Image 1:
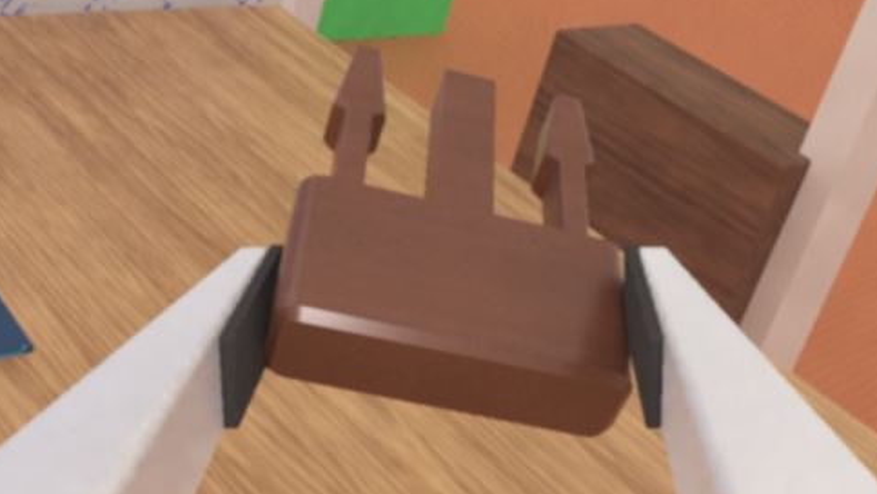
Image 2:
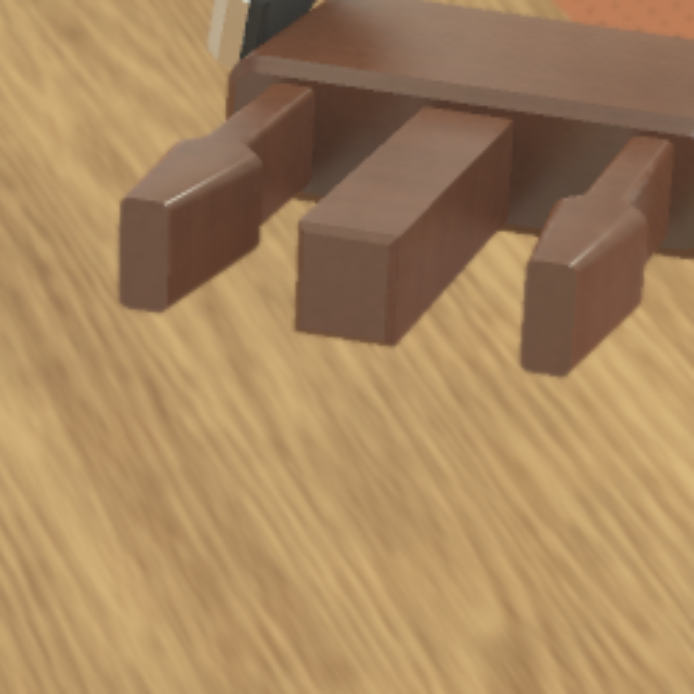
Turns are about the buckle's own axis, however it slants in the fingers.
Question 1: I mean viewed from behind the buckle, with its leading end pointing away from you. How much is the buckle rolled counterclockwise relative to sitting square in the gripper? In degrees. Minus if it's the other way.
-17

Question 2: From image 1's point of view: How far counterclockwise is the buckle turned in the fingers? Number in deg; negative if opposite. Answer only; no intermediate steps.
-17

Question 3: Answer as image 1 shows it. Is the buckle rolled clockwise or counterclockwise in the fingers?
clockwise

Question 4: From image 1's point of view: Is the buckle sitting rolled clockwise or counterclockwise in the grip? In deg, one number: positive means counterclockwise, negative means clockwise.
-17

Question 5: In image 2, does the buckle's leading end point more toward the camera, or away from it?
toward
